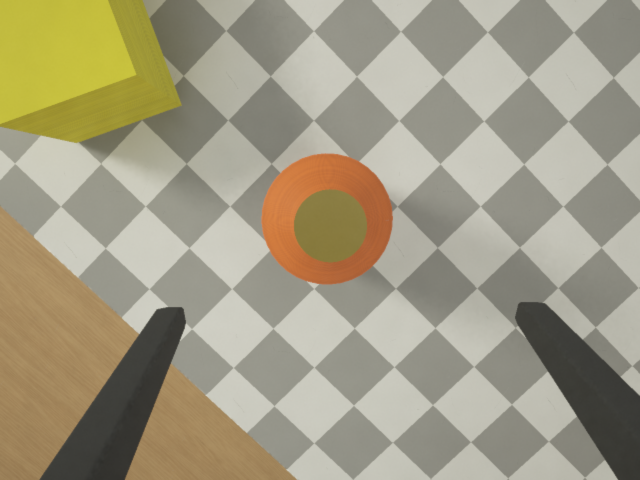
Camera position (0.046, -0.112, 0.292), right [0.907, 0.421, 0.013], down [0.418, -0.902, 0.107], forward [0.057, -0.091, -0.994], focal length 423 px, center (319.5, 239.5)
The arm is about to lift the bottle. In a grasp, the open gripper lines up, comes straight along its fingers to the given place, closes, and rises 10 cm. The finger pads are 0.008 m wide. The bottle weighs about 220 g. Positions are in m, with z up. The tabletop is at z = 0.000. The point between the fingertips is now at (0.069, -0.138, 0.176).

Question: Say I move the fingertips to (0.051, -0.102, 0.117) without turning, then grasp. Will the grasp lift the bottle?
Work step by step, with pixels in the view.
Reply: Open fingertips: (222, 178) and (449, 175)
Their height above the table: 0.117 m
Way in: clear.
The fingers overlap it by 0.016 m from their tips.
They only catch its edge, so the first finger pushes it aside.
Answer: No.
